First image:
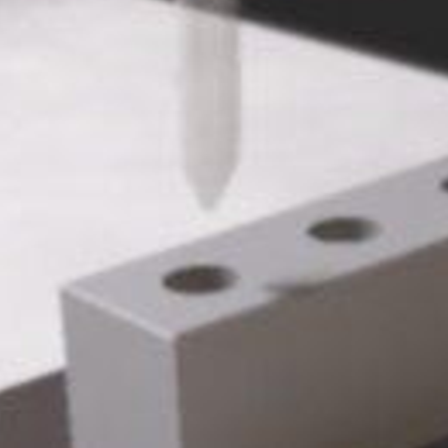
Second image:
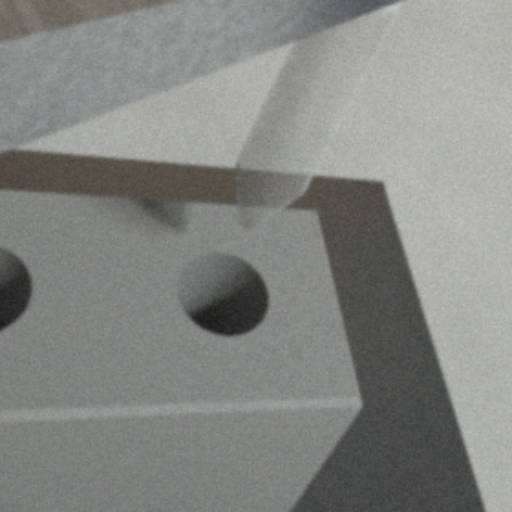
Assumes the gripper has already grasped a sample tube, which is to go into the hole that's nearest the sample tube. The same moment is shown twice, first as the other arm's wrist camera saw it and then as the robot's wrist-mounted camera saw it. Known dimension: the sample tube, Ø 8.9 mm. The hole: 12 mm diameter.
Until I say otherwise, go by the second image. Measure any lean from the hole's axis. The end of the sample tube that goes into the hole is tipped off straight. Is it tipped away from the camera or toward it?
toward
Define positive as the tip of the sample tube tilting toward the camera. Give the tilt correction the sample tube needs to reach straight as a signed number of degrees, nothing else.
-5.3
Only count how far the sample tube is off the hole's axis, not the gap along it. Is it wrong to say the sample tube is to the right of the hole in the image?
Yes
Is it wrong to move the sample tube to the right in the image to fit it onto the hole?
No
